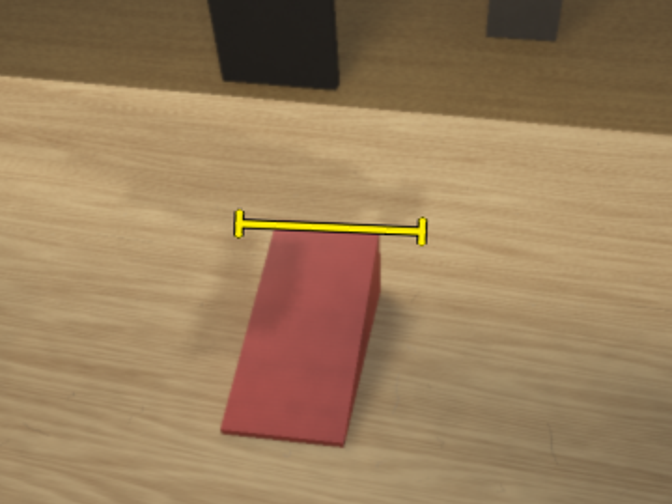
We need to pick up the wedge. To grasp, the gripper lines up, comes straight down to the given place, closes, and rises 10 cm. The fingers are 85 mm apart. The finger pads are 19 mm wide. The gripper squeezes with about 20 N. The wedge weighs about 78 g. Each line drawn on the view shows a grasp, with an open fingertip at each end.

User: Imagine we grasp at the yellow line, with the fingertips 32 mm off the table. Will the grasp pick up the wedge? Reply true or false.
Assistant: true
